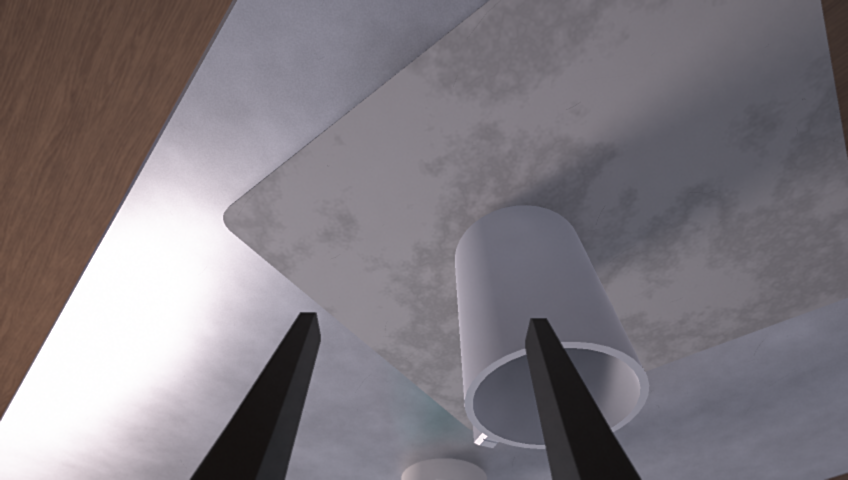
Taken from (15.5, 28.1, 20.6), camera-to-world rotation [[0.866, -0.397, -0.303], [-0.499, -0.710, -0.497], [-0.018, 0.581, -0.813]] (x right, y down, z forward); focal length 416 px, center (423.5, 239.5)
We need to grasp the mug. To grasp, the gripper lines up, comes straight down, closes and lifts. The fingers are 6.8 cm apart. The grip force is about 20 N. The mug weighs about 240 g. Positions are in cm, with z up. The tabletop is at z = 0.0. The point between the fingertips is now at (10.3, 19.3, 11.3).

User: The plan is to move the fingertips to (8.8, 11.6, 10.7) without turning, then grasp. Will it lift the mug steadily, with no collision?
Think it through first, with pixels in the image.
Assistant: Open fingertips: (405, 433) and (560, 438)
Their height above the table: 10.7 cm
Way in: clear.
Between the pads: nothing. They close 0.7 cm short of it.
Answer: No.

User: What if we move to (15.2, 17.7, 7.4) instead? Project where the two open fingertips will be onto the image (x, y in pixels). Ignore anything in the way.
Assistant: (468, 231) and (645, 235)

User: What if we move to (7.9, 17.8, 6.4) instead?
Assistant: (322, 283) and (470, 287)

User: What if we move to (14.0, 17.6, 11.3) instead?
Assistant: (443, 318) and (656, 324)

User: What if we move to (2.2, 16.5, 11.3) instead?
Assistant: (208, 430) and (370, 434)
